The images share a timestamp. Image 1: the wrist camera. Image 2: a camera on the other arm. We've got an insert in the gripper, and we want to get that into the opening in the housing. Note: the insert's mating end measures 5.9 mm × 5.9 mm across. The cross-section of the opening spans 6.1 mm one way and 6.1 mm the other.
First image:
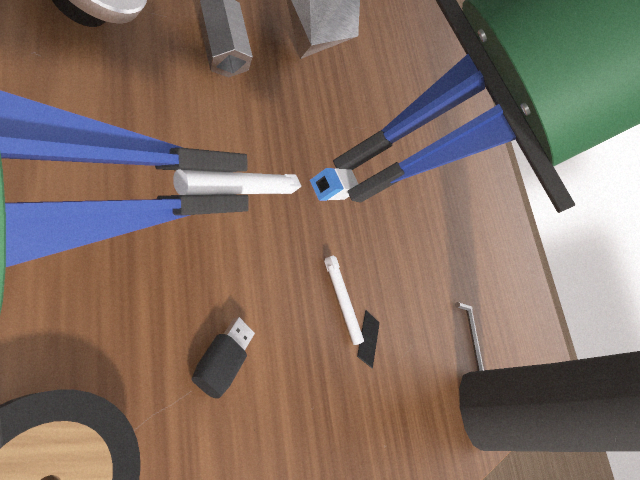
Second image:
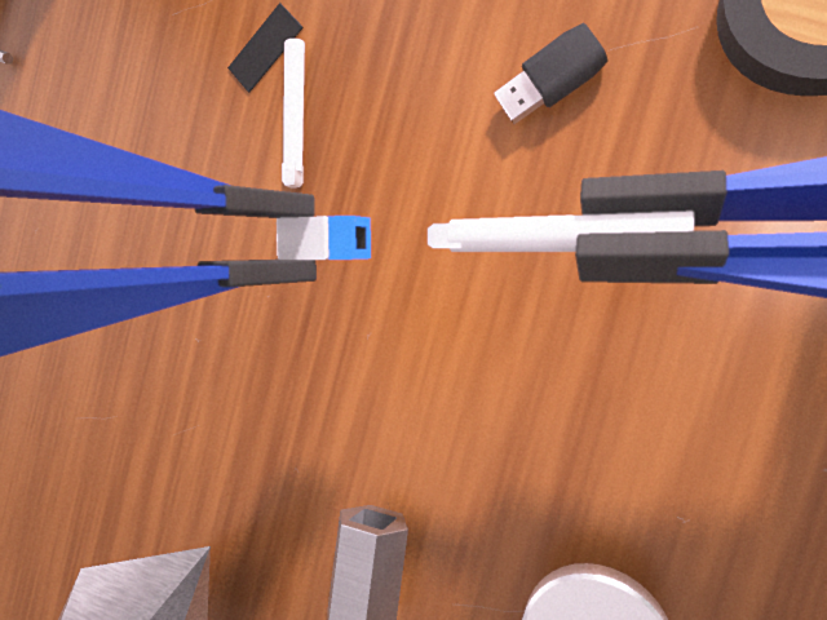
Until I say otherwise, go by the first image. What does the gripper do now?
It's lined up and straight, so slide it straight in.

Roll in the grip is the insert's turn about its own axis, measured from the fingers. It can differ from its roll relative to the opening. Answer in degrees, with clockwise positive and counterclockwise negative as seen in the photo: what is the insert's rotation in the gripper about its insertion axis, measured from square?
-29°

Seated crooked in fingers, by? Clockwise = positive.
-29°
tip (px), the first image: (296, 184)
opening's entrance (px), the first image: (322, 184)
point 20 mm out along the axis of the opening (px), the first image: (296, 184)
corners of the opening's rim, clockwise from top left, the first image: (315, 182), (324, 175), (330, 186), (320, 193)
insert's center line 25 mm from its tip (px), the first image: (255, 183)
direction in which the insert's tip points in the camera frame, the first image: [0.57, -0.10, 0.81]
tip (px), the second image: (430, 236)
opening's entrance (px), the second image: (361, 237)
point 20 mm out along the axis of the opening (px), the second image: (431, 236)
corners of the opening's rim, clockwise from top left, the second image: (355, 225), (366, 226), (366, 249), (355, 249)
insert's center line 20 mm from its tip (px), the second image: (509, 235)
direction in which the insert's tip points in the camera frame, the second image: [-0.92, -0.04, 0.39]
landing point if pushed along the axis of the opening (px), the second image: (361, 237)
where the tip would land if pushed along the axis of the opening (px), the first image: (322, 184)
